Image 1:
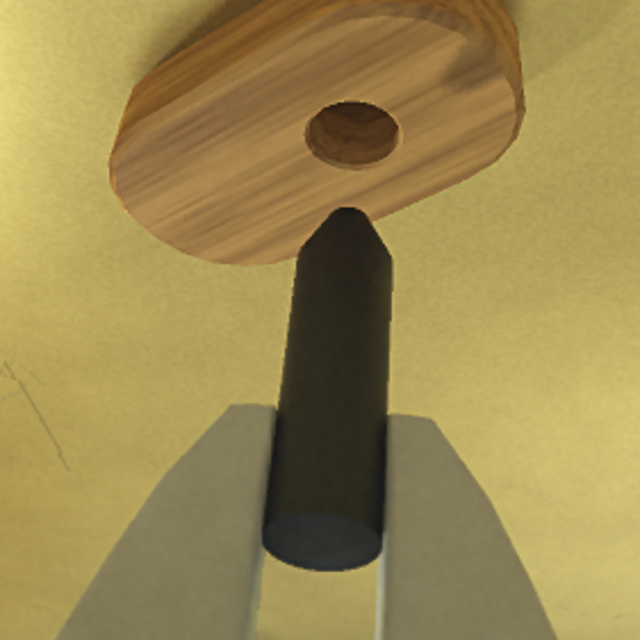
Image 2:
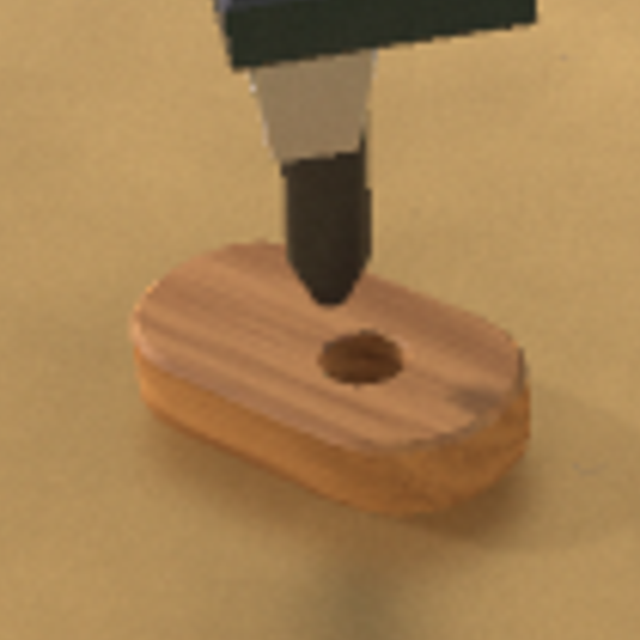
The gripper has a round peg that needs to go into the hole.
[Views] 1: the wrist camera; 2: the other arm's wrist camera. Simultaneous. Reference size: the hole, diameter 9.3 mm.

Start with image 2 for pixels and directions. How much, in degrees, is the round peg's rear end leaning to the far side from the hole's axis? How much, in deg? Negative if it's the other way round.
1.0

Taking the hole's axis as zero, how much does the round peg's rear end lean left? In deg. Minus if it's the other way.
-3.2

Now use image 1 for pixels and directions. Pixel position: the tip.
(348, 220)

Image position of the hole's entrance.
(353, 136)

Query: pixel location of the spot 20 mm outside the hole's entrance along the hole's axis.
(342, 301)

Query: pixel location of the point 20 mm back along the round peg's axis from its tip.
(333, 399)

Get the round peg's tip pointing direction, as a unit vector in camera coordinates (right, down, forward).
[0.06, -0.65, 0.75]

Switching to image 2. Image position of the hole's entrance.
(363, 357)

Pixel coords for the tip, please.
(330, 297)

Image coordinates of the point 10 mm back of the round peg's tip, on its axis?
(327, 216)

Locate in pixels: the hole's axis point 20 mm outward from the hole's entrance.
(348, 200)

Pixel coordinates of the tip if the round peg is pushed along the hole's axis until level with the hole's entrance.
(337, 362)

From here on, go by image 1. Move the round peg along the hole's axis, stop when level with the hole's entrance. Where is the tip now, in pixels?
(352, 156)
